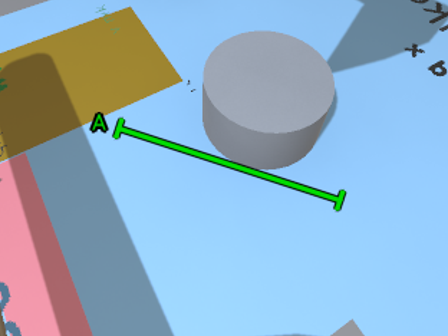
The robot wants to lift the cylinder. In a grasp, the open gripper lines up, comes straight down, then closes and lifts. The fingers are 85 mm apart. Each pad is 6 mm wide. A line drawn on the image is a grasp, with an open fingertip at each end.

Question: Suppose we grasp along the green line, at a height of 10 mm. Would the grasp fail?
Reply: Yes
